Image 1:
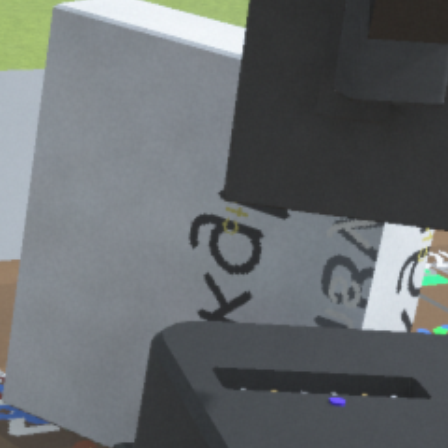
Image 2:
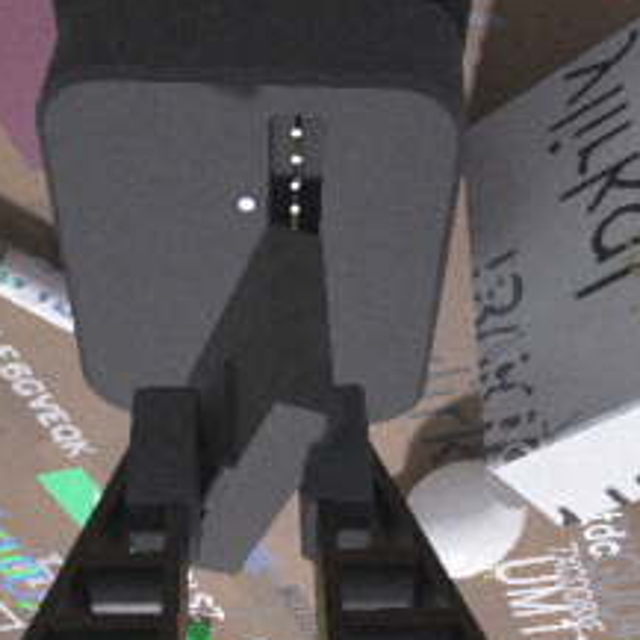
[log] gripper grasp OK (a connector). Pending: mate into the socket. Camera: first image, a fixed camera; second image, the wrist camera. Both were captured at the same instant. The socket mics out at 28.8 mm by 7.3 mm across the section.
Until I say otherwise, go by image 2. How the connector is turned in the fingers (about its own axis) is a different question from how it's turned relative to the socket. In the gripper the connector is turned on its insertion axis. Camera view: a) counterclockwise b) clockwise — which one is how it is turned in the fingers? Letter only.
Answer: b
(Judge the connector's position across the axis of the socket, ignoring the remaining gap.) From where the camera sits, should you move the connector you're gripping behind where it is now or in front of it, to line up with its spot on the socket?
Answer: Behind
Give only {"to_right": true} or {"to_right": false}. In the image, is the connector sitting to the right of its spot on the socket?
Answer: {"to_right": false}
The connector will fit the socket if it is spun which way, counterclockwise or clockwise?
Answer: counterclockwise
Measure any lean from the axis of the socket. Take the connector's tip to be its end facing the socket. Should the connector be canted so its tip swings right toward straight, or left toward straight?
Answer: Right
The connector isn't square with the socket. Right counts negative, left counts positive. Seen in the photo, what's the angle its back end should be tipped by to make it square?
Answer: 4.5°
